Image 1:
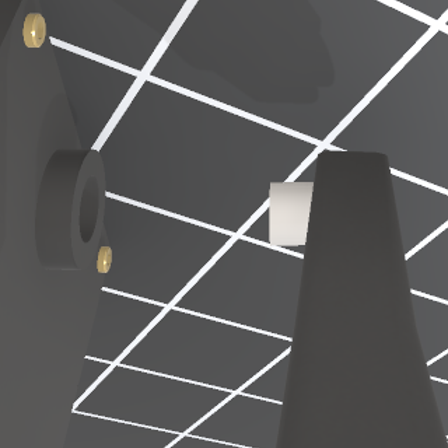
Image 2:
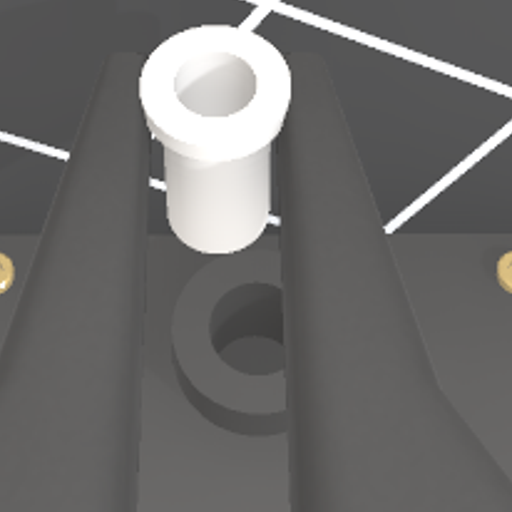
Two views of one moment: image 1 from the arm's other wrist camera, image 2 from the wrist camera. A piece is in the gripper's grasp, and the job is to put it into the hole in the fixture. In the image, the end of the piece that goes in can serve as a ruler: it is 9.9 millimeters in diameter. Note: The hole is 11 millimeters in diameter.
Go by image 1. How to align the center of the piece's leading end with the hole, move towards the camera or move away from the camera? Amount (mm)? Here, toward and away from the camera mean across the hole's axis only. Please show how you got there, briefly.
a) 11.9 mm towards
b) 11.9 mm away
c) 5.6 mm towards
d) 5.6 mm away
Image 1: tip at [270, 214], hole at [89, 208]
Image 2: tip at [218, 208], hole at [257, 327]
Let g be the gap along the axis, d the offset away from image 1's camera, and s the offset downward in image 1
s ≈ 0.4 mm
In image 1 it looks 27.7 mm out along the axis: 0.96 g + 0.27 d = 27.7
In image 2 it looks -4.2 mm across the axis (right is positive): 0.8 d + 0.6 s = -4.2
Solving: g = 30.4 mm, d = -5.6 mm
Final answer: d
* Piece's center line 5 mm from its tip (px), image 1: [301, 213]
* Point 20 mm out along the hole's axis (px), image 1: [210, 210]
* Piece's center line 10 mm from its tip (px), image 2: [216, 145]
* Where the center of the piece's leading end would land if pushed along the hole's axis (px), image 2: [218, 356]
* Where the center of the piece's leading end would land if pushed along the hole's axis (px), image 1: [79, 210]
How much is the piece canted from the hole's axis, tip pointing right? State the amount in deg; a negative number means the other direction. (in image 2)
1
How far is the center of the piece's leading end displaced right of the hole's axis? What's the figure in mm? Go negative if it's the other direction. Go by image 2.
-4.3
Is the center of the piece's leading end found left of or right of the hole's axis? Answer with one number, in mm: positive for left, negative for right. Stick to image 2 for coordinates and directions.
4.3
